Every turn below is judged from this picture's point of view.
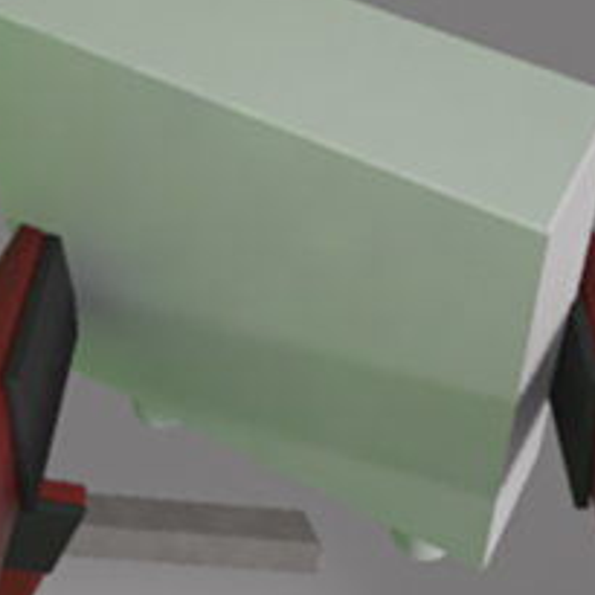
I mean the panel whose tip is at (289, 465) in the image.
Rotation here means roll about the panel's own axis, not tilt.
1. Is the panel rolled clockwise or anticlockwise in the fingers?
clockwise

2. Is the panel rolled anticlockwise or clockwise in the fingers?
clockwise

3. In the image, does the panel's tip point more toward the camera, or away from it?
away
